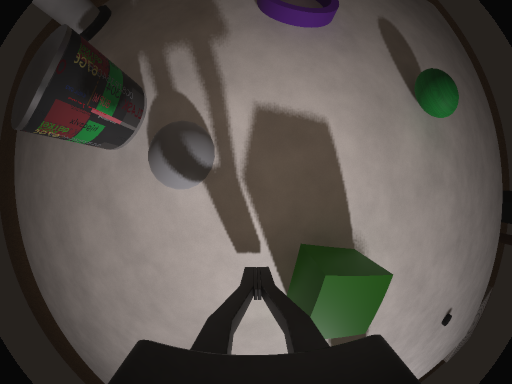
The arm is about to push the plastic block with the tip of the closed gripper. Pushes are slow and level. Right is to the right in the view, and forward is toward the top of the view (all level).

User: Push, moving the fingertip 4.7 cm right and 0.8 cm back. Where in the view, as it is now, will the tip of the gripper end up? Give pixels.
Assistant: (312, 277)

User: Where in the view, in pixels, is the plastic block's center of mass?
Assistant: (333, 289)

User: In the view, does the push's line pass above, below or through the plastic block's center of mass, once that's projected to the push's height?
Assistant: Through it

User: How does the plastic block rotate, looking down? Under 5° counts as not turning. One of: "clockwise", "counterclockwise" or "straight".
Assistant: straight

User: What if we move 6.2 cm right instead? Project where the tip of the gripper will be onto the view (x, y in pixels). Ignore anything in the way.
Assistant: (329, 267)
